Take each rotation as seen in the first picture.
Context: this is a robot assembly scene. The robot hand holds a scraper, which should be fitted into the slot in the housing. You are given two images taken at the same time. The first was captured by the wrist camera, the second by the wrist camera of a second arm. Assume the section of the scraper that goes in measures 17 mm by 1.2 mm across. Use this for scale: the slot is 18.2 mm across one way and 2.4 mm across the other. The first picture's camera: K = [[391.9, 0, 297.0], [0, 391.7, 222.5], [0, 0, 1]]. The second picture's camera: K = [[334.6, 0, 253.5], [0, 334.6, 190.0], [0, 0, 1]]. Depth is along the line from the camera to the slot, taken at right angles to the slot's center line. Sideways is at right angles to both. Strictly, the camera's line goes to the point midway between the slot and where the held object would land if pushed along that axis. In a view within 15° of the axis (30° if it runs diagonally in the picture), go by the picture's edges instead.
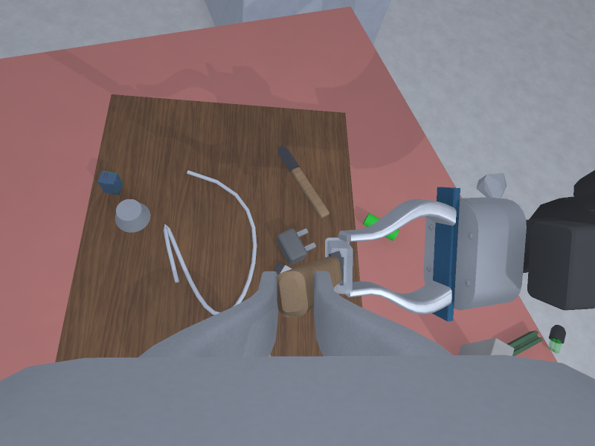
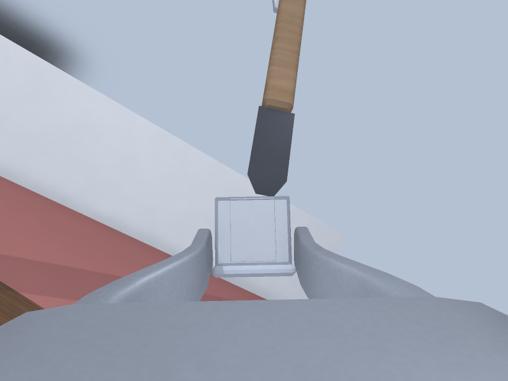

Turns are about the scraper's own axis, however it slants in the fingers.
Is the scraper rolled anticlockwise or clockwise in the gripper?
Anticlockwise
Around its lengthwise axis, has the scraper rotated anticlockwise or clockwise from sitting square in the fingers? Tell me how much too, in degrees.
Anticlockwise, 7 degrees
